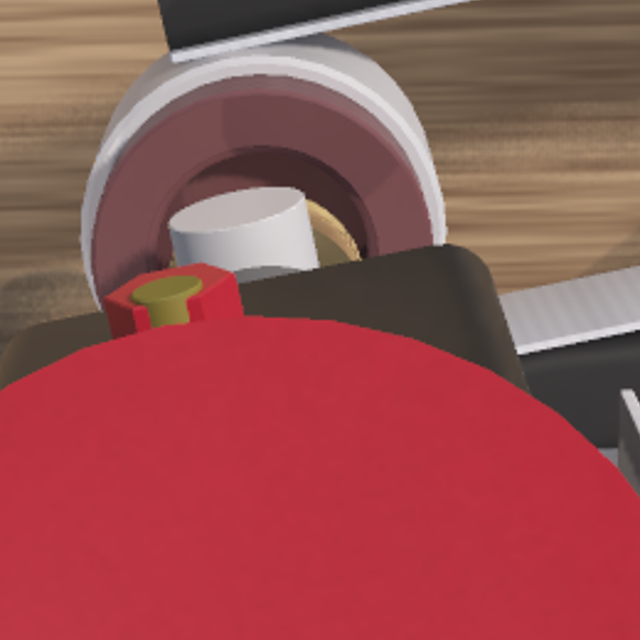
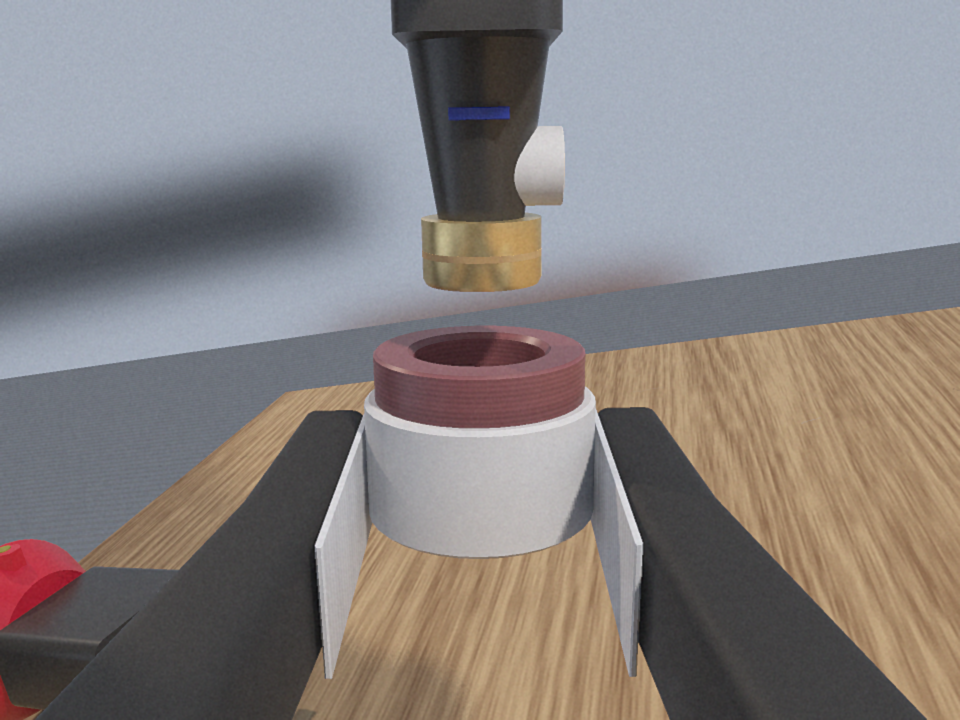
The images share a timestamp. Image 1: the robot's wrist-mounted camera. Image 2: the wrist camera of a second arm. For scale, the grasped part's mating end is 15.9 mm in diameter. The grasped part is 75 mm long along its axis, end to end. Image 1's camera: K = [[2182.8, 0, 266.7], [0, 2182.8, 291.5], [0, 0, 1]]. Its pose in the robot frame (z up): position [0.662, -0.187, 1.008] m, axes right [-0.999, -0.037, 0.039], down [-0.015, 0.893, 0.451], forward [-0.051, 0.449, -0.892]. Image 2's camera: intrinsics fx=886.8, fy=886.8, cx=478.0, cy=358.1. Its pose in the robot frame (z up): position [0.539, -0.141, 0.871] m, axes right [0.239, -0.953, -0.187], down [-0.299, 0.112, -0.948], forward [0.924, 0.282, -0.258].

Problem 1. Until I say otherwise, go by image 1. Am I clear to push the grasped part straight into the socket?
Yes. It's lined up and straight, so guide it straight in.
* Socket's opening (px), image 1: (262, 259)
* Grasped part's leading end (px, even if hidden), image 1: (266, 283)
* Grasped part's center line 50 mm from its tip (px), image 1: (264, 534)
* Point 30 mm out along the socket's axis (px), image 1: (258, 376)
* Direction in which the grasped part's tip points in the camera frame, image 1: [0.00, -0.30, 0.95]
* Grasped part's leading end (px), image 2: (482, 281)
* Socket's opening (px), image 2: (479, 347)
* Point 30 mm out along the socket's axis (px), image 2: (476, 123)
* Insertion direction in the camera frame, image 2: [0.01, 0.97, 0.25]
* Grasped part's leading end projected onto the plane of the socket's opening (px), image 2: (483, 348)
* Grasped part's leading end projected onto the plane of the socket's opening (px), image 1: (266, 252)
